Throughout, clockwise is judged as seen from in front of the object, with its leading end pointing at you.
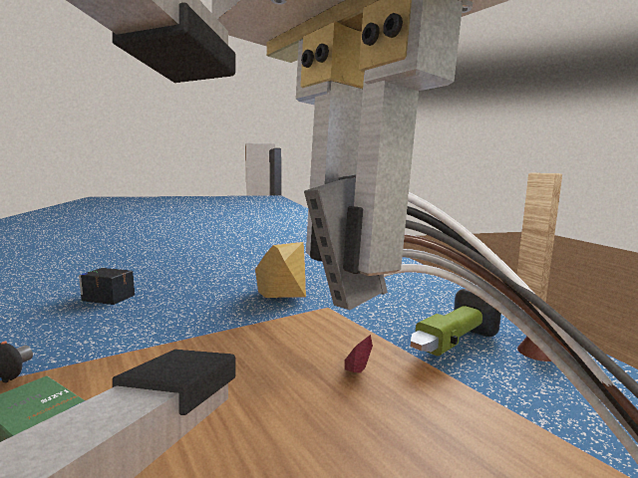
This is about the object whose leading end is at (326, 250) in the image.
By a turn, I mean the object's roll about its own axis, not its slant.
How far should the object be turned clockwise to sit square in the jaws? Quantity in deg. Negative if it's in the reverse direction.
8
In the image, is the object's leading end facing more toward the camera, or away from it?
toward
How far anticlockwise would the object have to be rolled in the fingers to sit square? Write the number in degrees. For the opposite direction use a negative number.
-8
